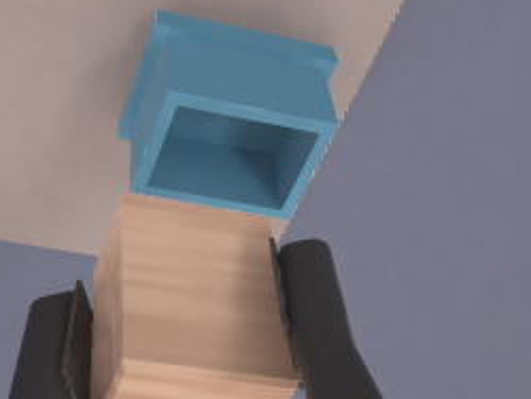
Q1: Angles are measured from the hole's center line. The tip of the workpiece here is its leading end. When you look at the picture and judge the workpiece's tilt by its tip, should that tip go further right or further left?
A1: The tip should go further right.
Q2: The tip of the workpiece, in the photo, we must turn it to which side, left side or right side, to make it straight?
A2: right
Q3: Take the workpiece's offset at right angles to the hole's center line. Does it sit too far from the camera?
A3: Yes.
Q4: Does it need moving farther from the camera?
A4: No.
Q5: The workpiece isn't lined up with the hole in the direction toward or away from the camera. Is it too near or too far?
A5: Too far
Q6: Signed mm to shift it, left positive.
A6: -9.0 mm
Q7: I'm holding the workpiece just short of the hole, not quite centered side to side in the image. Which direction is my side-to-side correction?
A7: Rightward.
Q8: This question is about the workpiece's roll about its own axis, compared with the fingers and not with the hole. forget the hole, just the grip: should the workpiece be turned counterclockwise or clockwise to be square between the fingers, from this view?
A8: counterclockwise
